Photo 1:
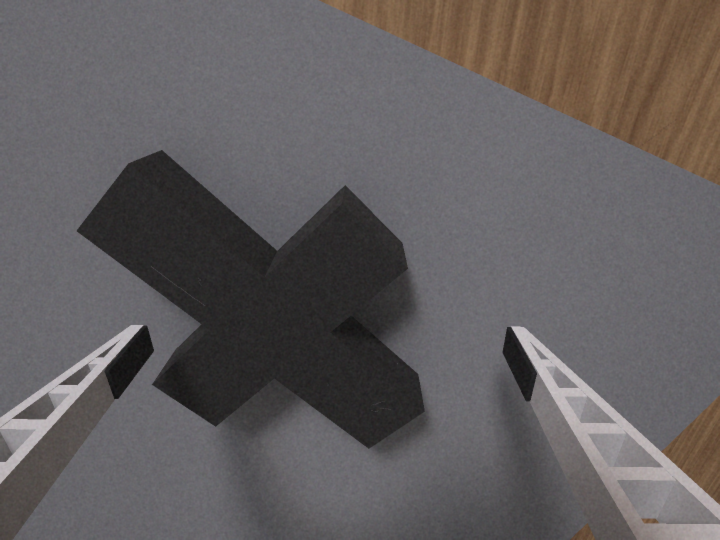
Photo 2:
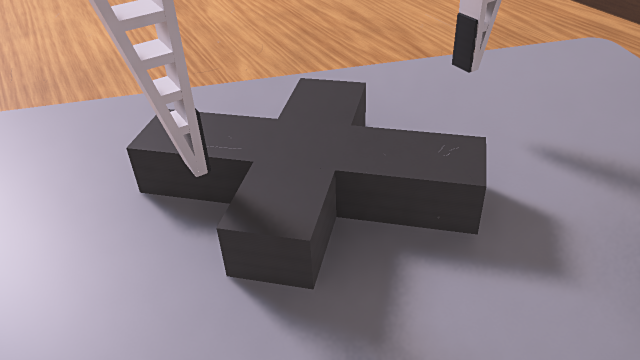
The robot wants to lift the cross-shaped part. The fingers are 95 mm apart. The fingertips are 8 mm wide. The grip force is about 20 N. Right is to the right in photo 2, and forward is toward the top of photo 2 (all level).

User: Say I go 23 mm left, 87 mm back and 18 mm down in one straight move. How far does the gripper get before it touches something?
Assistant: About 33 mm
